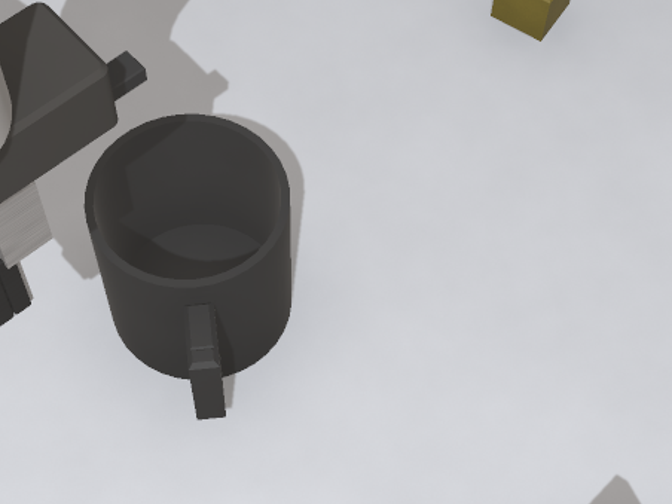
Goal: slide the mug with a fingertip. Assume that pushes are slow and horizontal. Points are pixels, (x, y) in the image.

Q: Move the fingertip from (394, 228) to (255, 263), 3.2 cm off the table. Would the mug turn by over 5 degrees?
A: No.
